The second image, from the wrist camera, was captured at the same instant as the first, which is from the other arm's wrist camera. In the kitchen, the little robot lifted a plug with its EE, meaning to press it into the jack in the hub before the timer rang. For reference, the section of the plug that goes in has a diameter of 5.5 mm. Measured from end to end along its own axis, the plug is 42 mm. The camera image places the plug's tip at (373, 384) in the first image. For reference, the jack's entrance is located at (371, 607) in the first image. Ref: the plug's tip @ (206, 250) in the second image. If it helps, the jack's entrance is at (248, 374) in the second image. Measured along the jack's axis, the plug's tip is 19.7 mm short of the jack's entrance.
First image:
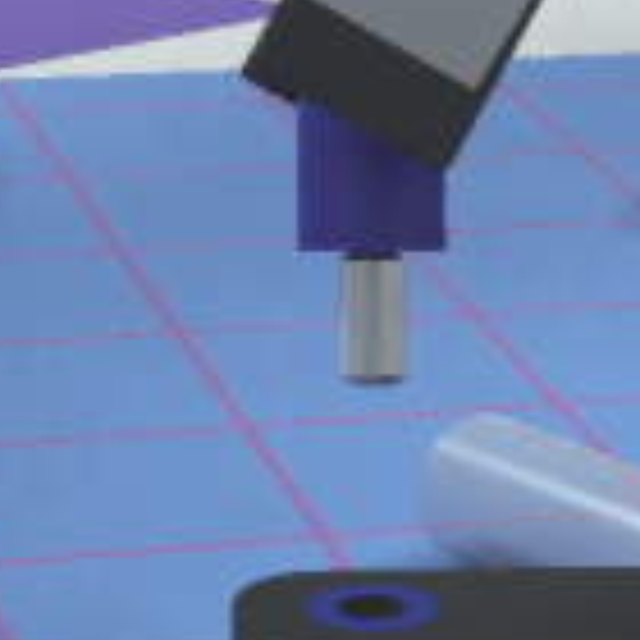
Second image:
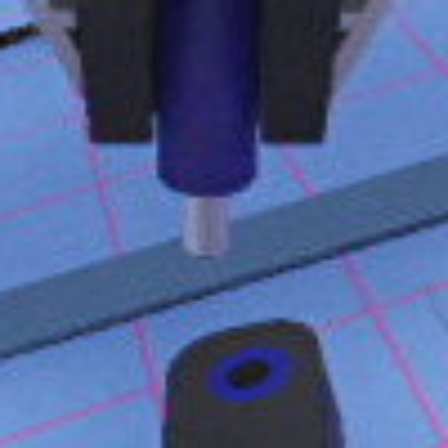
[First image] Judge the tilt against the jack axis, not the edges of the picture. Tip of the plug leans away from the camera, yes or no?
No
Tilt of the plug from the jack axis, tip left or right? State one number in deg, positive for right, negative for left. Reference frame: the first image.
1
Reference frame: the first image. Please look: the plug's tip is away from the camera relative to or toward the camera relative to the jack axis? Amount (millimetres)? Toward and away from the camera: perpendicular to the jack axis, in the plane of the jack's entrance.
0 mm
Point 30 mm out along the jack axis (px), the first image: (373, 264)
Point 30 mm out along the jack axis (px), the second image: (183, 179)
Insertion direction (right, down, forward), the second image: [0.25, 0.85, 0.45]
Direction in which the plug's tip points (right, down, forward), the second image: [-0.02, 0.89, 0.46]
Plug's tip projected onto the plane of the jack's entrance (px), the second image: (247, 374)
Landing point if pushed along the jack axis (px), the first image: (372, 608)
